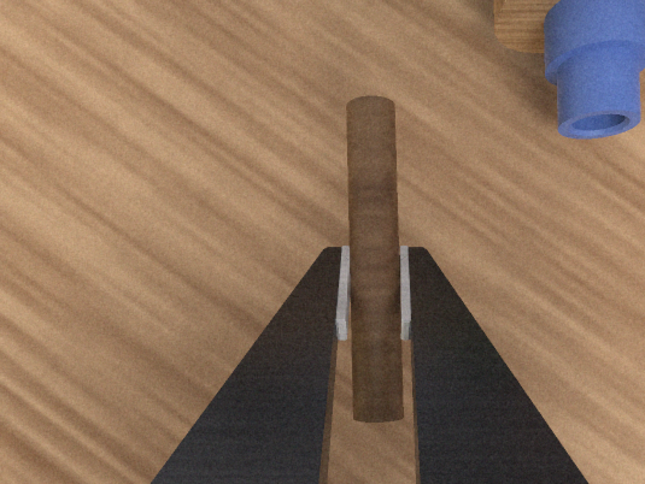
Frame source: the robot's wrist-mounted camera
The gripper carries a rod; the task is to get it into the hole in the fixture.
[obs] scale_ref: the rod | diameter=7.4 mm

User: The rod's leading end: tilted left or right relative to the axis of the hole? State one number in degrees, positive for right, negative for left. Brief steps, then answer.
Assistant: Leading end at (370, 106)
30 mm back along its center line: (375, 303)
If it were straight, that would be at (370, 303)
The difference has a component of 5.1 px right
At about 6.58 px/mm, that's 5.1 / 6.58 = 0.8 mm
Its rear end leans asin(0.8 / 30) = 2° that way, so its leading end points left
Answer: -2
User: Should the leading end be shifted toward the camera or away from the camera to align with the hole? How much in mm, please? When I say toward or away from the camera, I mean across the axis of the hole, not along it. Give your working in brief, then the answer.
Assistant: Leading end at (370, 106), hole at (598, 125)
Gap along the axis ≈ 1.5 mm
Pushed straight in, it lands at (370, 96)
Its miss has a component of 47.0 px toward the camera
Scale that way ≈ 2.42 px/mm
Offset = 47.0 / 2.42 = 19.4 mm
Answer: away, 19.4 mm
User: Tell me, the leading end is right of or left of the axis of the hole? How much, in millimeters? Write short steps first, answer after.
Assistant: Leading end at (370, 106), hole at (598, 125)
Gap along the axis ≈ 1.5 mm
Pushed straight in, it lands at (370, 96)
Its miss has a component of 226.6 px left
Scale that way ≈ 6.29 px/mm
Offset = 226.6 / 6.29 = 36.0 mm
Answer: left, 36.0 mm
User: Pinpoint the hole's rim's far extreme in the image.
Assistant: (593, 134)
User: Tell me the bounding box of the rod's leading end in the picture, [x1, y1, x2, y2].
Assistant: [346, 95, 394, 116]
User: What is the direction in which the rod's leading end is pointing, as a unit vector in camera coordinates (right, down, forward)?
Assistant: [-0.03, -1.00, 0.06]
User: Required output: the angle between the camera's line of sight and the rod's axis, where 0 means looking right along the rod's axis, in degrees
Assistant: 67°
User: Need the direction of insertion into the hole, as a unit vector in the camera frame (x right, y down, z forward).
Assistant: [0.00, -1.00, 0.06]
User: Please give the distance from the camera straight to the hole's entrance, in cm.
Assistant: 10.1 cm
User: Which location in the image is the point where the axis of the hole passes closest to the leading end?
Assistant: (598, 133)
